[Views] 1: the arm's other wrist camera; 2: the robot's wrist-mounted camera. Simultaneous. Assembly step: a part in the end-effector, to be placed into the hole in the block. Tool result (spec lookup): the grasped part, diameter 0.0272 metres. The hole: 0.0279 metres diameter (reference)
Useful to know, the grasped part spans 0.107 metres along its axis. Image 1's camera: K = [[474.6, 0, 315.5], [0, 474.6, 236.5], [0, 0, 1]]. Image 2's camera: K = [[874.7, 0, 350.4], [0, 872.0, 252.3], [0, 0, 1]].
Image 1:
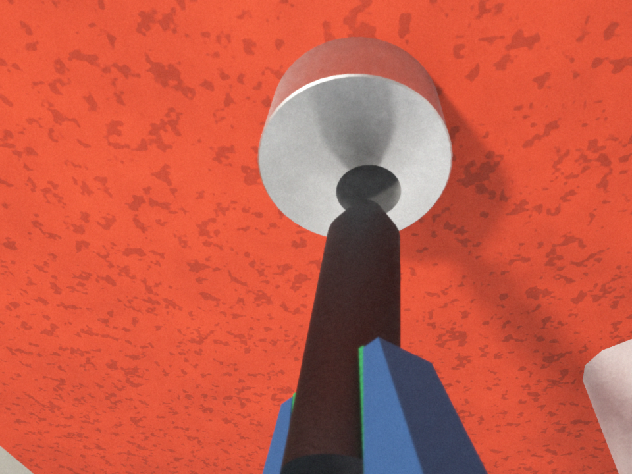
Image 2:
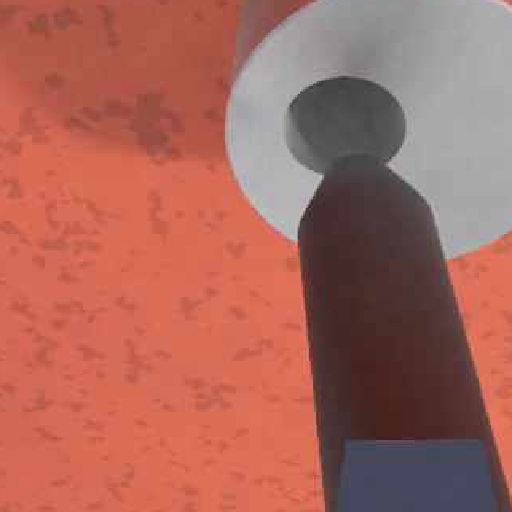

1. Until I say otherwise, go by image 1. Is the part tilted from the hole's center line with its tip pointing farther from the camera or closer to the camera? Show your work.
If it were straight, the part would be seen about 38° from end-on
It's seen about 35° from end-on
Its tail end leans 38 - 35 = 3° closer to the camera, so its tip points farther from the camera
Final answer: Farther

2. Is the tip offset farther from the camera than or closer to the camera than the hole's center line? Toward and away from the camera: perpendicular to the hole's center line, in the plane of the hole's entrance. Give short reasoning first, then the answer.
Image 1: tip at [365, 214], hole at [368, 192]
Image 2: tip at [356, 180], hole at [344, 129]
Let g be the gap along the axis, d the offset away from image 1's camera, and s the offset to the right in image 1
s ≈ -1.2 mm
In image 1 it looks 8.7 mm out along the axis: 0.58 g + 0.81 d = 8.7
In image 2 it looks 10.7 mm out along the axis: 0.58 g - 0.59 d + 0.56 s = 10.7
Solving: g = 17.7 mm, d = -1.9 mm
Final answer: Closer

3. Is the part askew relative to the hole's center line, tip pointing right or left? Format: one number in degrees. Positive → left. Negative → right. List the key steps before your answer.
Tip at [365, 214]
50 mm back along its center line: [357, 303]
If it were straight, that would be at [366, 310]
The difference has a component of 9.5 px left
At about 3.15 px/mm, that's 9.5 / 3.15 = 3.0 mm
Its tail end leans asin(3.0 / 50) = 3° that way, so its tip points right
Final answer: -3
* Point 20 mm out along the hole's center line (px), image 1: [368, 221]
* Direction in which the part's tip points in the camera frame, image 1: [0.14, -0.61, 0.78]
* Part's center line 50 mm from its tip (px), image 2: [390, 363]
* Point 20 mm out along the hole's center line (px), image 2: [346, 185]
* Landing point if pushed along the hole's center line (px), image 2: [354, 131]
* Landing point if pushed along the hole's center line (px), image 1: [365, 188]

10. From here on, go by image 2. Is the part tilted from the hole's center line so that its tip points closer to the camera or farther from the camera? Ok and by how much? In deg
0°
